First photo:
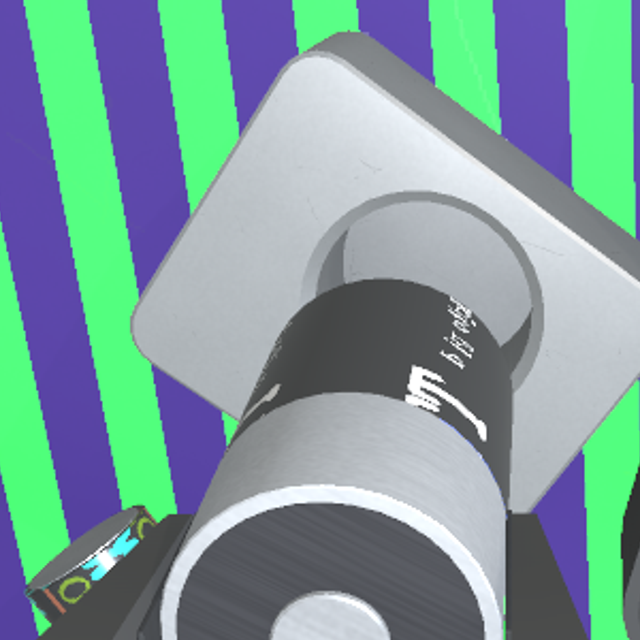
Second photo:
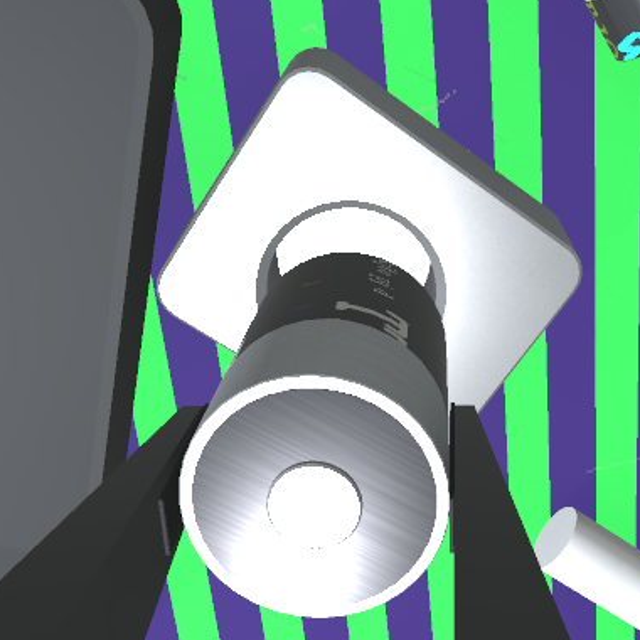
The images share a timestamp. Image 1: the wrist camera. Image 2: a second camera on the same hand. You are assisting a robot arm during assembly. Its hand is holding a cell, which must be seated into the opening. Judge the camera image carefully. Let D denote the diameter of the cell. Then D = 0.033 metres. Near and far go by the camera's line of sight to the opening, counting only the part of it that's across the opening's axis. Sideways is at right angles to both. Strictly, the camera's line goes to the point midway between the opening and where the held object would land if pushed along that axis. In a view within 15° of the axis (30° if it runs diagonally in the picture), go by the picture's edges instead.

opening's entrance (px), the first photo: (421, 315)
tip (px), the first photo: (389, 397)
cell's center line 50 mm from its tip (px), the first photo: (345, 584)
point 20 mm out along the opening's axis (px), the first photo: (405, 354)
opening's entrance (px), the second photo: (351, 294)
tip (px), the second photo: (349, 346)
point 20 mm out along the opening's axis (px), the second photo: (349, 330)
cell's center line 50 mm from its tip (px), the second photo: (323, 466)
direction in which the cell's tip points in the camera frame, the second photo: [-0.03, -0.40, 0.92]
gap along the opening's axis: 32.8 mm
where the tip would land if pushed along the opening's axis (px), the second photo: (353, 285)
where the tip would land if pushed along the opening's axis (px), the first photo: (419, 326)

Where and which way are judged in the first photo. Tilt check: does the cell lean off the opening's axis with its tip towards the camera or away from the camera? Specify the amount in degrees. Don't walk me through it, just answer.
towards, 2°

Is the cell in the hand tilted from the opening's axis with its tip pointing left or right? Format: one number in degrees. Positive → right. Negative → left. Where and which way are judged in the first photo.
-4

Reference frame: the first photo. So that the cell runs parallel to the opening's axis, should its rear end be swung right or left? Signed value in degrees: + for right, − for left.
-4

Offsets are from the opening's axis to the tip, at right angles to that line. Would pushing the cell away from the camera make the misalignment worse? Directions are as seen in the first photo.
Yes

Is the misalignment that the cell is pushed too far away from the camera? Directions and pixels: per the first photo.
Yes

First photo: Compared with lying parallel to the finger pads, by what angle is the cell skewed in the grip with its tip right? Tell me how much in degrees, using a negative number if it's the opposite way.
1
